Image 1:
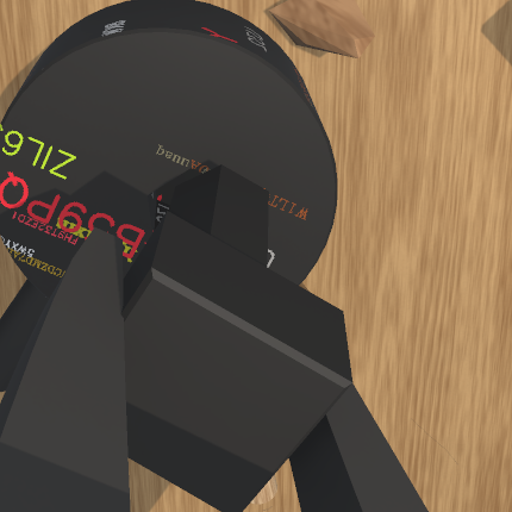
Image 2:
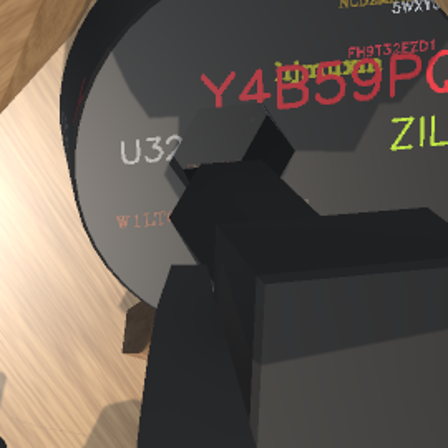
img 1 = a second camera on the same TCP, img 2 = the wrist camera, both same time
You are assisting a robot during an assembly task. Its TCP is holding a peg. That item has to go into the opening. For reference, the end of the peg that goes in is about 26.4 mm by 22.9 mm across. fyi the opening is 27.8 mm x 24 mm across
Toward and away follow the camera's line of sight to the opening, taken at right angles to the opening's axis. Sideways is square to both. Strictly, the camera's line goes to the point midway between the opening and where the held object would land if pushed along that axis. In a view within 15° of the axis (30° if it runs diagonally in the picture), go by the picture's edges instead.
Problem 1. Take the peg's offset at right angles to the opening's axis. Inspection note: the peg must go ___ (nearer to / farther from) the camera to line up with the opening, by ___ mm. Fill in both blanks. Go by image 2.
Nearer to, 6.3 mm
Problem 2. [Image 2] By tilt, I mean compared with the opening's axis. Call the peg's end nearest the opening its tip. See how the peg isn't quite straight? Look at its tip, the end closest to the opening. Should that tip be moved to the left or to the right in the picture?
Right
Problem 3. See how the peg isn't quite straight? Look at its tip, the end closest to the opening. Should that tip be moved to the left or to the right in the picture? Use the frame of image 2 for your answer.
Right
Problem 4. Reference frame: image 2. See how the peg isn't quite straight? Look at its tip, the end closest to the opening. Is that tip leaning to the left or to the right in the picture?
Left
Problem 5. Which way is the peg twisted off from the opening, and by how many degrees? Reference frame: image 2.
Clockwise, 4°
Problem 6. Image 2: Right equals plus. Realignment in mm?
6.4 mm
